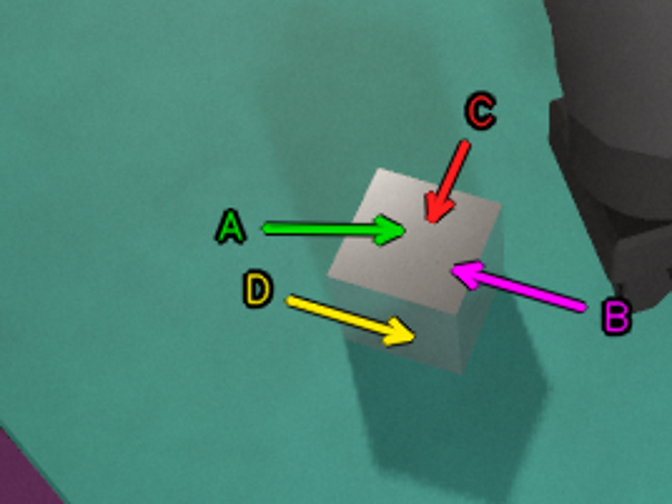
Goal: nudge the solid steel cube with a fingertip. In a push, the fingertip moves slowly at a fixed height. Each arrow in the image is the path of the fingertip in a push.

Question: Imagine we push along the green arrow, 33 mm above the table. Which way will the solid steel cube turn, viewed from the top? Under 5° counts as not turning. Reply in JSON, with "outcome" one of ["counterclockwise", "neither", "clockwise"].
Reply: {"outcome": "clockwise"}
